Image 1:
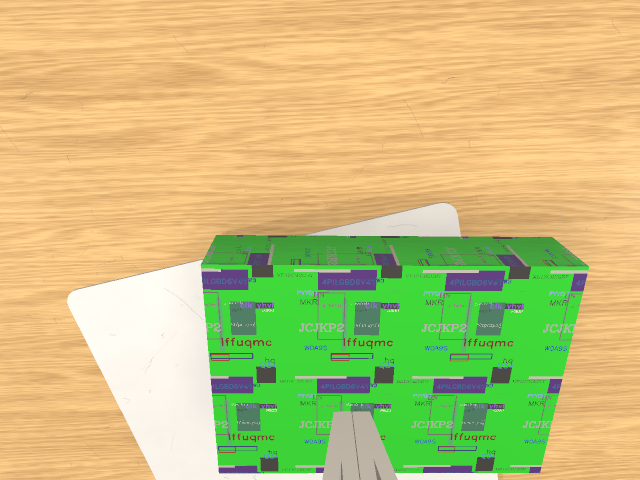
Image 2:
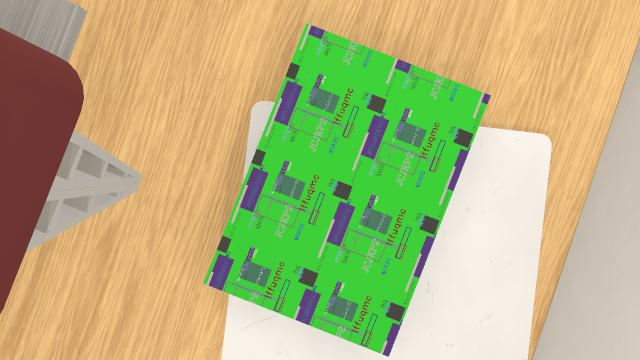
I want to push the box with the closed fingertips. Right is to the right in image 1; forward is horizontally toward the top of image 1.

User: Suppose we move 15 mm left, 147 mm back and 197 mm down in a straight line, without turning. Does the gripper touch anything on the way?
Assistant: Yes
